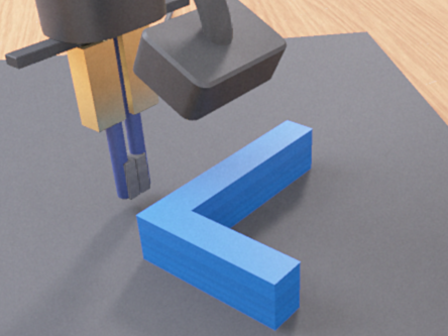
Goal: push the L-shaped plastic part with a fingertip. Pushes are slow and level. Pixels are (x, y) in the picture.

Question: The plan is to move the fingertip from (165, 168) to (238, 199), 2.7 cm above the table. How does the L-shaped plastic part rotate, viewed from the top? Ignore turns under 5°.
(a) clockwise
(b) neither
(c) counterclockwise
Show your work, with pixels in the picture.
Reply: In the picture, it goes mostly right.
The center of mass is at (233, 213). Projected to the push's height, it's at (232, 197).
The push's line passes through the center of mass.
Pushing right, through the center of mass, slides it with almost no turn.
Answer: b
